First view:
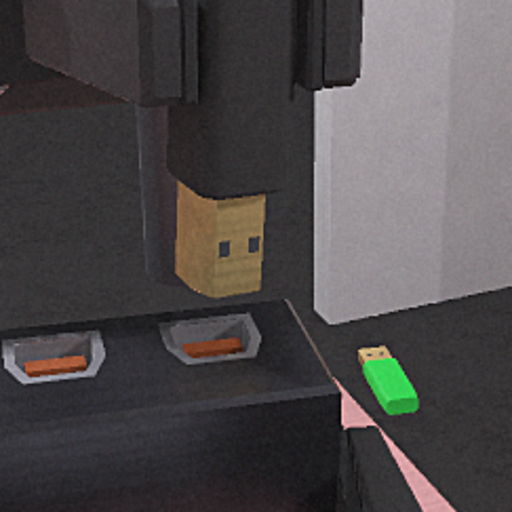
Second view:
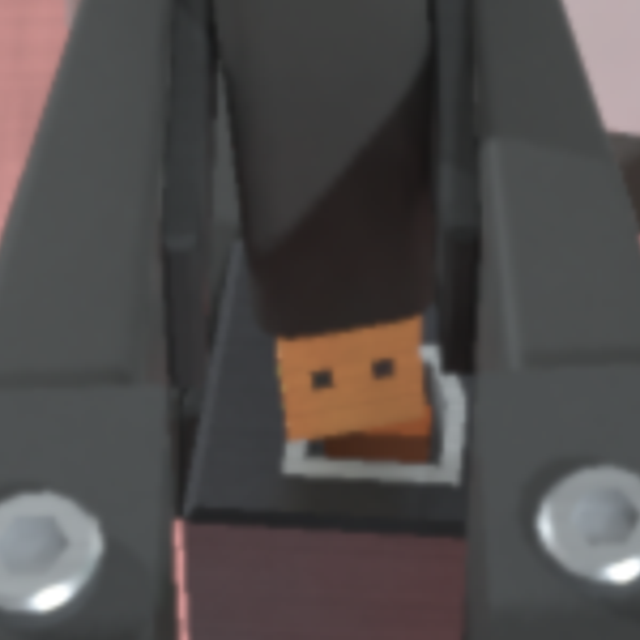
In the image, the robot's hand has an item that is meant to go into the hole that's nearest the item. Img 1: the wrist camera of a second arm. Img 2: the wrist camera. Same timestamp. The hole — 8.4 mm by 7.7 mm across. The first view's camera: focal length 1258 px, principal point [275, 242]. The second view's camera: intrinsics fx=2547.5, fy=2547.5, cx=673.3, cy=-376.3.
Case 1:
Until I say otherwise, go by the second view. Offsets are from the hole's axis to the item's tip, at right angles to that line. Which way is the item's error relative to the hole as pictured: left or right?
Left
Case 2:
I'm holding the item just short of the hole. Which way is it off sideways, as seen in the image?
Left.
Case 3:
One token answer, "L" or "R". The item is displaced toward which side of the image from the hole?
L
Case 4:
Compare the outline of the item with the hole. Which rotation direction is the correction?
Clockwise
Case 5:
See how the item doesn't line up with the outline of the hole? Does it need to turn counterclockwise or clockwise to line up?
clockwise
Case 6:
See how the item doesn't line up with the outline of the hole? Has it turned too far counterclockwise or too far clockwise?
counterclockwise
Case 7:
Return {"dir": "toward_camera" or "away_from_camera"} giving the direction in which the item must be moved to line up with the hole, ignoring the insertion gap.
{"dir": "away_from_camera"}
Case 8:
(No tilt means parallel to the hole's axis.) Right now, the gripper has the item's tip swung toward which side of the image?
Right
